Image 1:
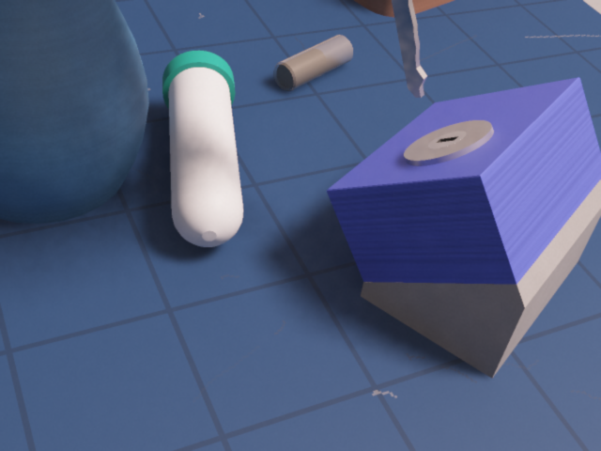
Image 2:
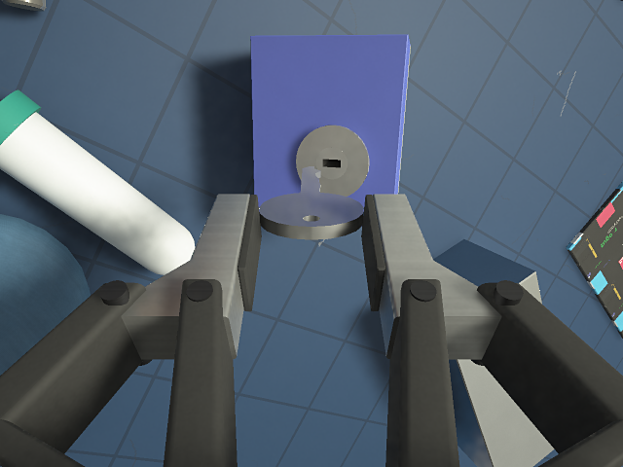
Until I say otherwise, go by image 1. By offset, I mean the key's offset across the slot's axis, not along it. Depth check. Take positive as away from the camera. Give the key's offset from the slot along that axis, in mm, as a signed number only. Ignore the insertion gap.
+2.5

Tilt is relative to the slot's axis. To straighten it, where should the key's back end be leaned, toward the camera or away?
It should be leaned away from the camera.

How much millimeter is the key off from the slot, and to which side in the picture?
3.4 mm to the left

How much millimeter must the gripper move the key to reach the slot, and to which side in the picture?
3.4 mm to the right

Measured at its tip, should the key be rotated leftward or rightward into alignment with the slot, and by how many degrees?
Rightward, 8°

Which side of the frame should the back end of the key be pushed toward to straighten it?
Left
